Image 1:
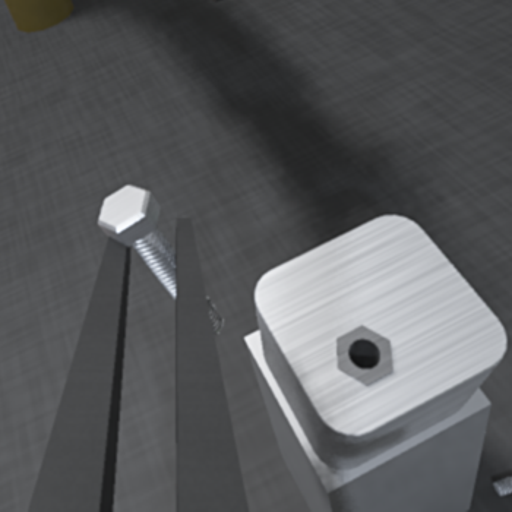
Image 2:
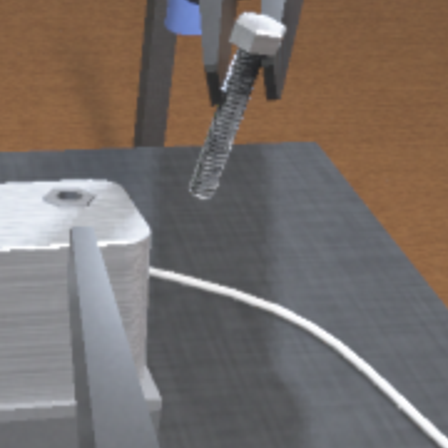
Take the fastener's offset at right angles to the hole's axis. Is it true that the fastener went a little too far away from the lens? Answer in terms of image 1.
Yes

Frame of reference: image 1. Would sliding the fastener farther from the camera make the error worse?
Yes

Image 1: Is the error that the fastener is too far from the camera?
Yes

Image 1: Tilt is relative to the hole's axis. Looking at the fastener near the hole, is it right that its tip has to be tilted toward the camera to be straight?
No

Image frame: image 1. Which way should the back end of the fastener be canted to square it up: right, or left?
It should be canted right.

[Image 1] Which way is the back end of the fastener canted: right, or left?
It's canted left.

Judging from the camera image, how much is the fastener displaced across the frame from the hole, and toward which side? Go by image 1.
43 mm toward the left
